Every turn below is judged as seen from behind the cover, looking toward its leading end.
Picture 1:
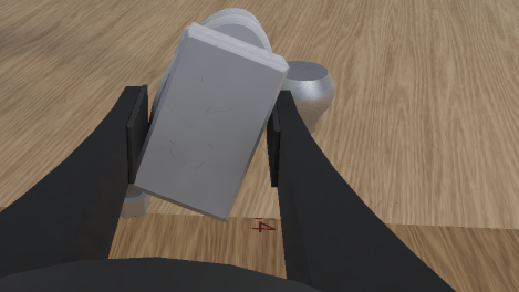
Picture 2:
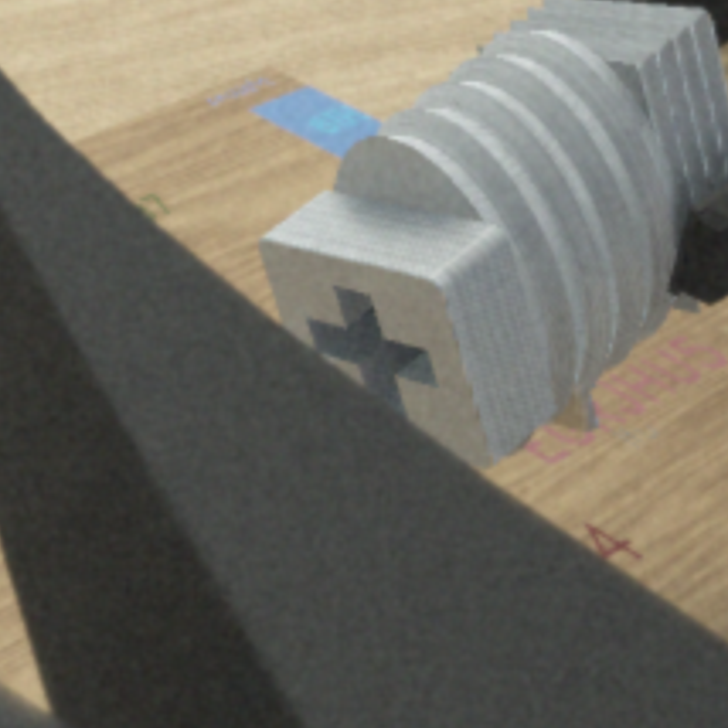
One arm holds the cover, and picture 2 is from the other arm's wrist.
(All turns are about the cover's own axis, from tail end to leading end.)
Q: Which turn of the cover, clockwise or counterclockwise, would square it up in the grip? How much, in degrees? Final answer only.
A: 20° counterclockwise
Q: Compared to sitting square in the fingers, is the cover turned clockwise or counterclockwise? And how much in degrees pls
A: 20° clockwise
